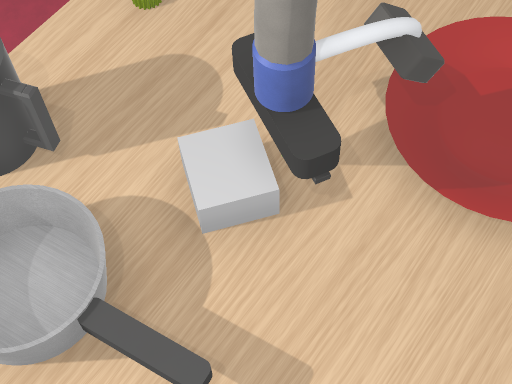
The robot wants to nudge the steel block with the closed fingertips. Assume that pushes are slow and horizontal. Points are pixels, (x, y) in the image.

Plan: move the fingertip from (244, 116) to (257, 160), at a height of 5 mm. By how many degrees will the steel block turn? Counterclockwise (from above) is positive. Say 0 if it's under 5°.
-31
